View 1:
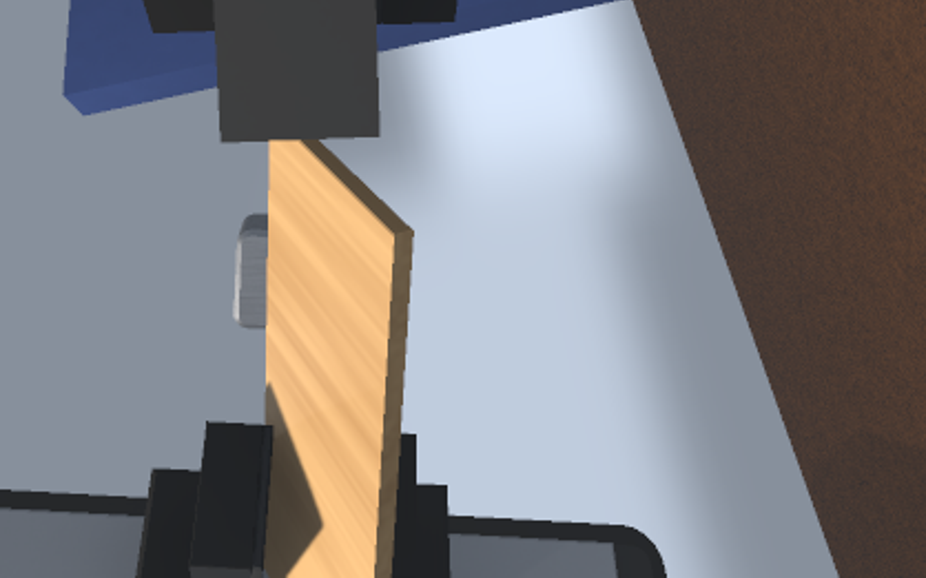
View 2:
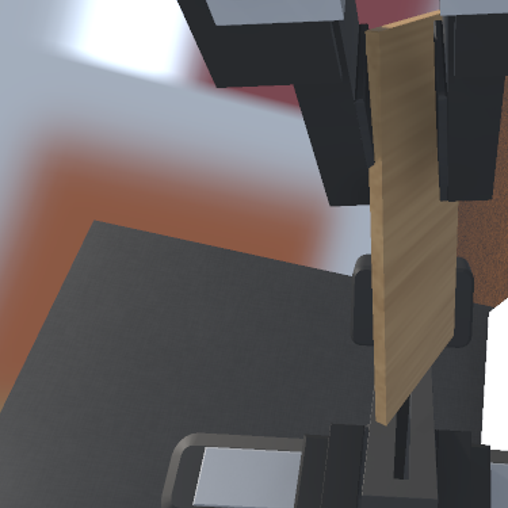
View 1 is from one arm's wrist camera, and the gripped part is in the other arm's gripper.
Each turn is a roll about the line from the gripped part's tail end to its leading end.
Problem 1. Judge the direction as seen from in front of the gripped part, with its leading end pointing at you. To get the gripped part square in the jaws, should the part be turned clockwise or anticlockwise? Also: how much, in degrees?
29 degrees clockwise
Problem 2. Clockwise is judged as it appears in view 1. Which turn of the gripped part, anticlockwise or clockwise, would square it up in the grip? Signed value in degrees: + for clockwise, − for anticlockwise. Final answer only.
29
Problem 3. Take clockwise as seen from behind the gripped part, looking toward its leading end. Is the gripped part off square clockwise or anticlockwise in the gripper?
Clockwise
